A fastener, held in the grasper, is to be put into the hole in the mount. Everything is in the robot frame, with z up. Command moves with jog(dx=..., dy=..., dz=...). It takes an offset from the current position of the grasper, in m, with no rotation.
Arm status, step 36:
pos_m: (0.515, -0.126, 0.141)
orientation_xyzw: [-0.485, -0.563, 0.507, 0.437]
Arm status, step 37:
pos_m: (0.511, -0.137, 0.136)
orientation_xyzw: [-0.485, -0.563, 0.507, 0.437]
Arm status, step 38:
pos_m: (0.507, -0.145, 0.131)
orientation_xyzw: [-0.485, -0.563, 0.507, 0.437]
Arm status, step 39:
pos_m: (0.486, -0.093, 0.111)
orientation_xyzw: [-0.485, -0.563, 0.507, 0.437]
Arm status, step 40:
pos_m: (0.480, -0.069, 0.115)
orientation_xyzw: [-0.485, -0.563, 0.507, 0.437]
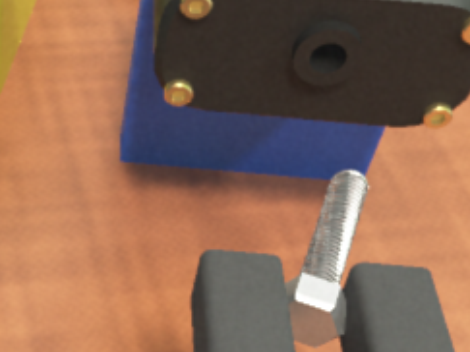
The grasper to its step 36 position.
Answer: jog(dx=0.035, dy=-0.057, dz=0.026)
